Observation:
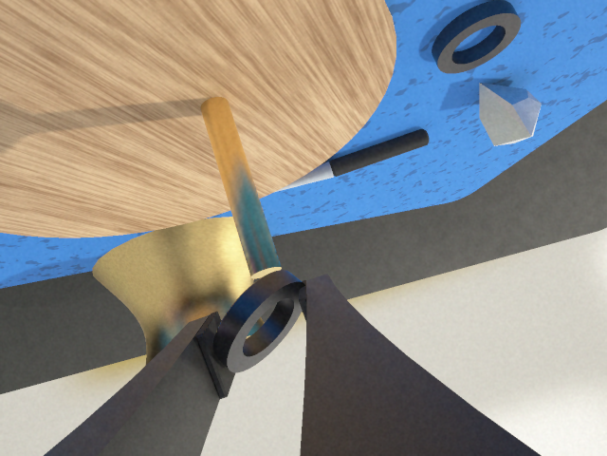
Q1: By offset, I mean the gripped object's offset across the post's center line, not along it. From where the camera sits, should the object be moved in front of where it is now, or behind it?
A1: in front

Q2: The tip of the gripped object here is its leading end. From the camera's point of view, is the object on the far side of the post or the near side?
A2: The far side

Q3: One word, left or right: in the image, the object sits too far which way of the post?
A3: left

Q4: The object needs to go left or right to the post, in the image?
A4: Right

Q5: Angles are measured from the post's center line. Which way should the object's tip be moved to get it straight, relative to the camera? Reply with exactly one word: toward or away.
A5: toward

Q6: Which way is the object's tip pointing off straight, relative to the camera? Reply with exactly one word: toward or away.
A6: away

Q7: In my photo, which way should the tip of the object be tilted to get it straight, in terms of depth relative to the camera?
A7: Toward the camera

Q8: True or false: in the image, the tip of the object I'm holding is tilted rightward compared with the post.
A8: False

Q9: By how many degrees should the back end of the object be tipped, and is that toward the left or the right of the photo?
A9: 29°, toward the left.

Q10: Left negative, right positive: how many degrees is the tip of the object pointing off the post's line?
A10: -29°
